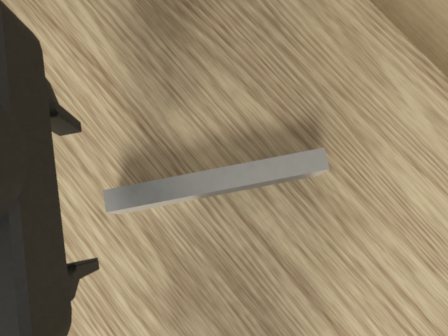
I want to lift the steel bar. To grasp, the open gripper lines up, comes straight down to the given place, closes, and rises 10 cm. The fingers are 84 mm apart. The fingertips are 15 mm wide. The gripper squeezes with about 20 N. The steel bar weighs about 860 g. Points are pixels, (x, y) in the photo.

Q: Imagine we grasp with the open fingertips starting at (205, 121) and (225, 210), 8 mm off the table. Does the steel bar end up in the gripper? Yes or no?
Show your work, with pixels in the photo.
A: Way in: clear.
The fingers overlap it by 23 mm from their tips.
Width at the pads: 18 mm
Once gripped, the pads press on it head-on.
Weight: about 860 g
Center of mass: (217, 182), 1 mm horizontally from the middle of where it's gripped
The pads can hold that.
Answer: Yes
